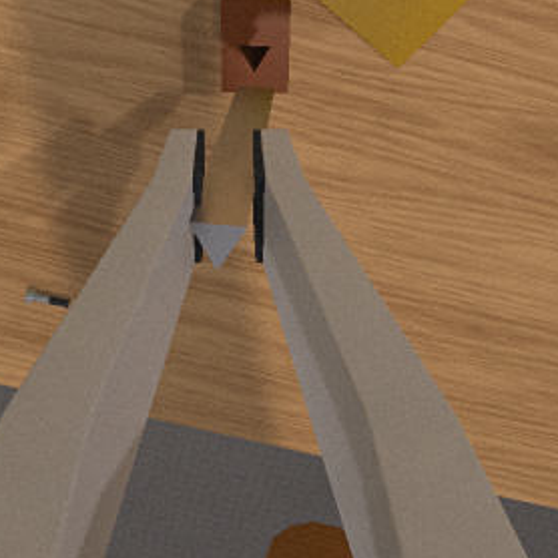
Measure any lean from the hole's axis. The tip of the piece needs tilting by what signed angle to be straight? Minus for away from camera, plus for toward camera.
+3°
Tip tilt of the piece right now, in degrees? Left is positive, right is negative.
-7°
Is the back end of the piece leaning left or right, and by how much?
Left, 7°
